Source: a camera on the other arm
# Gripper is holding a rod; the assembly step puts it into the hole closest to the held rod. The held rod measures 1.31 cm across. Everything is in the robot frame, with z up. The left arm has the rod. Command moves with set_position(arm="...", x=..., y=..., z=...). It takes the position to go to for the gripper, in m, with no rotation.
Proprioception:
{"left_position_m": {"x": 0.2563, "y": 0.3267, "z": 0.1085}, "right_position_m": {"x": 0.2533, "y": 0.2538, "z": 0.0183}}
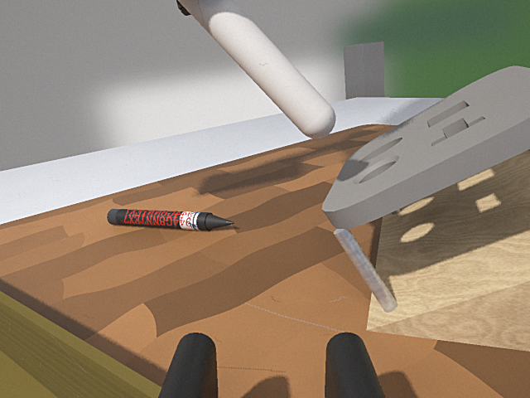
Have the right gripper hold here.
set_position(arm="right", x=0.2533, y=0.2538, z=0.0183)
